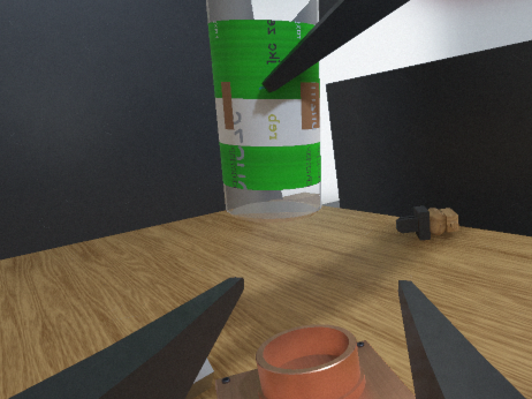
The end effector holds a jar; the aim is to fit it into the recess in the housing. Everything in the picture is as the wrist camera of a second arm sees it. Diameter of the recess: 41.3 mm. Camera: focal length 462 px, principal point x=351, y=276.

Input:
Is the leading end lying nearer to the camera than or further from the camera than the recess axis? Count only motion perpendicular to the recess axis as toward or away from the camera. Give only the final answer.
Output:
nearer
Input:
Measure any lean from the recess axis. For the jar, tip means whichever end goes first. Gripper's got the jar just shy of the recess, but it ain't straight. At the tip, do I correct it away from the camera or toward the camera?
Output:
Toward
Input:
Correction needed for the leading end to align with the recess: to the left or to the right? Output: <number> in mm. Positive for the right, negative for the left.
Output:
4.1
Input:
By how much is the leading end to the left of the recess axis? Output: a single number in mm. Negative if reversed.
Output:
4.1
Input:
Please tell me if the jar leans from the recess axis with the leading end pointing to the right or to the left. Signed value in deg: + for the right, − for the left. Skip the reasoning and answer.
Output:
-6.2
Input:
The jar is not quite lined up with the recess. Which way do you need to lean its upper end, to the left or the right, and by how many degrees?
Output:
To the left, 6.2°
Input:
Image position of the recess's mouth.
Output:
x=306, y=346
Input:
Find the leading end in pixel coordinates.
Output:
x=274, y=210
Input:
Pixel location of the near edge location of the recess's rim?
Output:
x=310, y=367
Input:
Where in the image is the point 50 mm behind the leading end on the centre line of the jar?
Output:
x=267, y=82
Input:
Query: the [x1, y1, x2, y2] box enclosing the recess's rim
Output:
[263, 327, 348, 369]
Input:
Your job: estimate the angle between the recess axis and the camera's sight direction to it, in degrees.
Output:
62.9°
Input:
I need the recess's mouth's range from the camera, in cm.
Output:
22.5 cm
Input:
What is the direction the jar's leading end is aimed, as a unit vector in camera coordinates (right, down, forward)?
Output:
[-0.01, 0.92, 0.38]
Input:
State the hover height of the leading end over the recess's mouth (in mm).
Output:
66.9 mm
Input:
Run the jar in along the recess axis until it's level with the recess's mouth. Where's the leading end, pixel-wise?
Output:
x=298, y=350
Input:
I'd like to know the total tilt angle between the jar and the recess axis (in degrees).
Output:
7.5°
